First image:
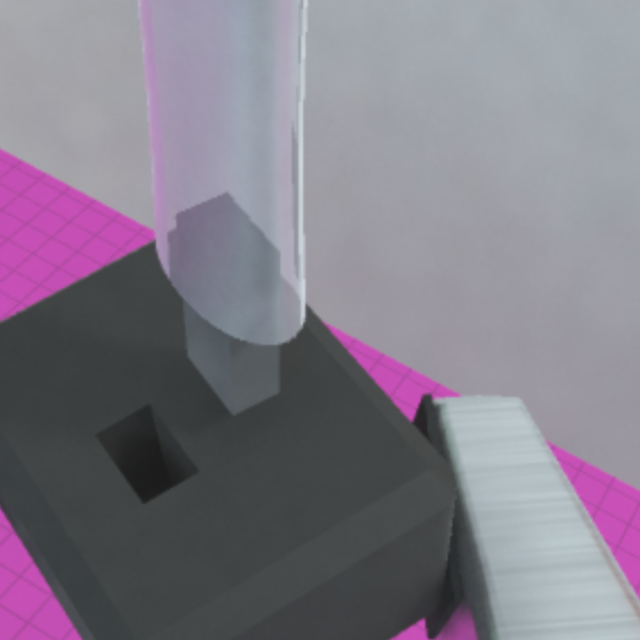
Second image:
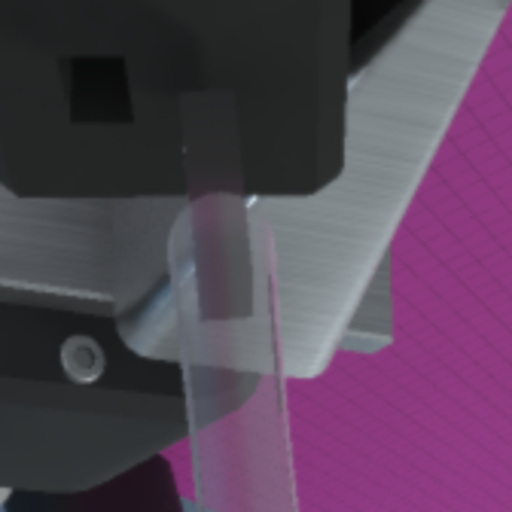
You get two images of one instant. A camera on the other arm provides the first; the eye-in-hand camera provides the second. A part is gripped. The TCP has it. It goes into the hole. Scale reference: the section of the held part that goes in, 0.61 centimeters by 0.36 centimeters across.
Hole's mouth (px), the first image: (146, 452)
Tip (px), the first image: (232, 376)
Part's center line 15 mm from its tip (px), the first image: (226, 208)
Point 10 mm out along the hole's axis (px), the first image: (120, 363)
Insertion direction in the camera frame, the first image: [0.10, 0.48, 0.87]
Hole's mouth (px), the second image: (96, 90)
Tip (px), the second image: (207, 119)
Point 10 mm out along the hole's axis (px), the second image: (95, 224)
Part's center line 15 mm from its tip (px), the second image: (228, 321)
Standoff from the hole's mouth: 2 mm
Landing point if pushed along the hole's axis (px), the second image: (207, 86)
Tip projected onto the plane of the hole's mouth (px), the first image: (236, 397)

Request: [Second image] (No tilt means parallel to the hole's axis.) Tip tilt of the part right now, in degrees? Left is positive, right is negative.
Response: +4.8°

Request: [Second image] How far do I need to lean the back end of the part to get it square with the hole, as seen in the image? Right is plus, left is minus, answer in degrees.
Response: -4.8°

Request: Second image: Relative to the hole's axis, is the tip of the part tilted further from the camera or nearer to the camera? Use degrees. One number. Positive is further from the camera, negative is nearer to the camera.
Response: 0.7

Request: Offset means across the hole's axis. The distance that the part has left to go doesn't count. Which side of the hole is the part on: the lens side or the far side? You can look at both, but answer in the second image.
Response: the lens side

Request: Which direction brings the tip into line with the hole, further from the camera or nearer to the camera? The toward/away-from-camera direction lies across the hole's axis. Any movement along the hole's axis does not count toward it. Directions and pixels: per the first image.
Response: Nearer
